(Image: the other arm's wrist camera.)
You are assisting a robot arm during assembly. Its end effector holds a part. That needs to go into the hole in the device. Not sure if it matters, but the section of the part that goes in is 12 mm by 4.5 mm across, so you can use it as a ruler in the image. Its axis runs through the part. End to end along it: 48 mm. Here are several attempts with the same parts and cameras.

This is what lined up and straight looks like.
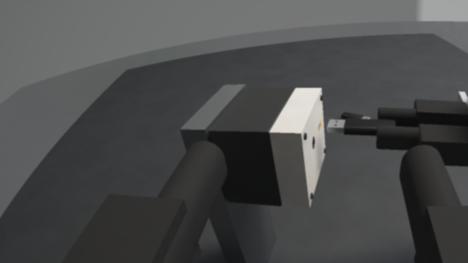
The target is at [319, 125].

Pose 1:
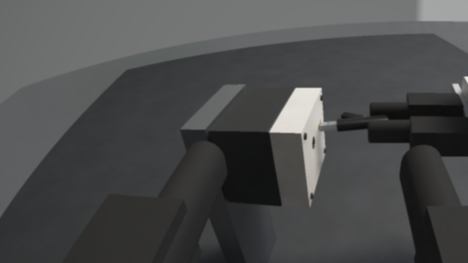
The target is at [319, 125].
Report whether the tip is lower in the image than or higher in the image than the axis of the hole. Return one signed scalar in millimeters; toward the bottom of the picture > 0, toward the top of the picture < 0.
1.0

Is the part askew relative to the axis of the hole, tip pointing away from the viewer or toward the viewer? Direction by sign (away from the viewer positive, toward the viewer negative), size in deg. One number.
-6

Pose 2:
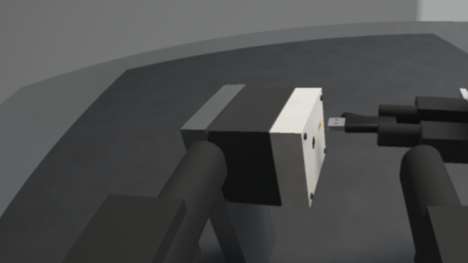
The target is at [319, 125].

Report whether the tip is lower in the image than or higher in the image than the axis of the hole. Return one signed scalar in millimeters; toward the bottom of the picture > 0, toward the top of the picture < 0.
-1.0

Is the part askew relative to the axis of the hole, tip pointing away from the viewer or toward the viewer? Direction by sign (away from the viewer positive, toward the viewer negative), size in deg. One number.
-2

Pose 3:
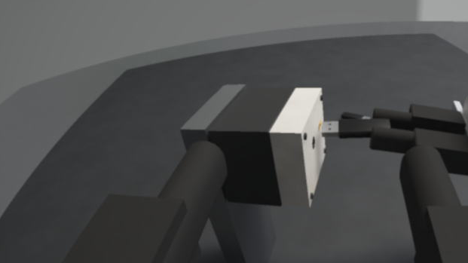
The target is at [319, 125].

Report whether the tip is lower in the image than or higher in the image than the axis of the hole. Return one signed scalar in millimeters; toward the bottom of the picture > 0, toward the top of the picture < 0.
2.6

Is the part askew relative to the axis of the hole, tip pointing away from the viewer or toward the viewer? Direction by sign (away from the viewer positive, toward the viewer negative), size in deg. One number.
-5

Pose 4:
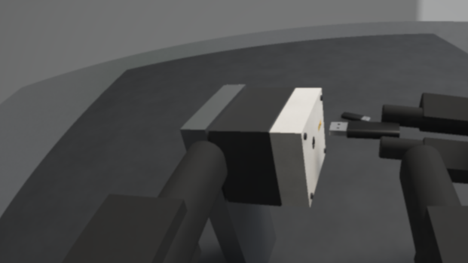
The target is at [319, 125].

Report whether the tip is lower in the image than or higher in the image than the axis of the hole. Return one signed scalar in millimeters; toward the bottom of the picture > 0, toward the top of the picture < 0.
1.9

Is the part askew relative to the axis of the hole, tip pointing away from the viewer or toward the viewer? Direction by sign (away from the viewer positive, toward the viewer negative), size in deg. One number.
0

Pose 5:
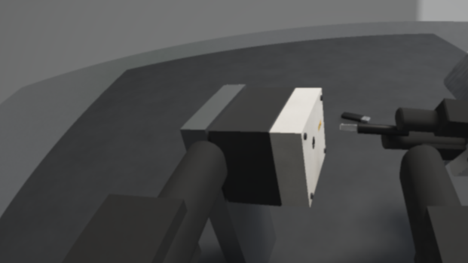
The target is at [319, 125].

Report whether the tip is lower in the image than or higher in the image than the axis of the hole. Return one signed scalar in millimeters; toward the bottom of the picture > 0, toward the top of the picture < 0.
0.7

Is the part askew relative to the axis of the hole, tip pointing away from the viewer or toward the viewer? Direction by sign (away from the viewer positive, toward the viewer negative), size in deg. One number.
-3

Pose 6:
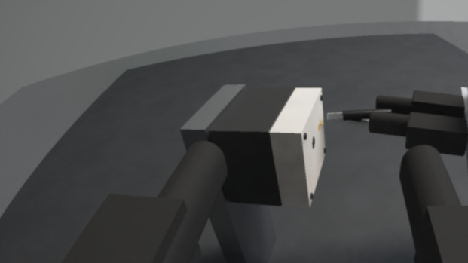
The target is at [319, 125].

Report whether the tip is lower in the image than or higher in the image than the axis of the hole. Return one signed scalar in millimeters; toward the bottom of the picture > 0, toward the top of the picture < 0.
-7.1

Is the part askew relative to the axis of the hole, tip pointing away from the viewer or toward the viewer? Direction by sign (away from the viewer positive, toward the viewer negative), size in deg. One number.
-8

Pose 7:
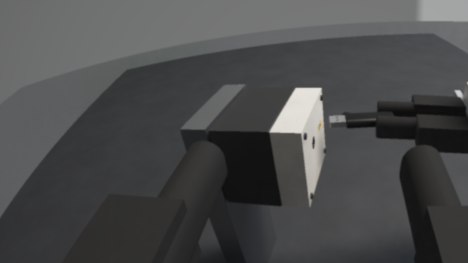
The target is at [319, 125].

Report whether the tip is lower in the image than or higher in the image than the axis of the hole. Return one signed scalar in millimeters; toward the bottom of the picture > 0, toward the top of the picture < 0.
-2.9

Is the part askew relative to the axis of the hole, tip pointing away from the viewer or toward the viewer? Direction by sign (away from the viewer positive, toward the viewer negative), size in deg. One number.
-11
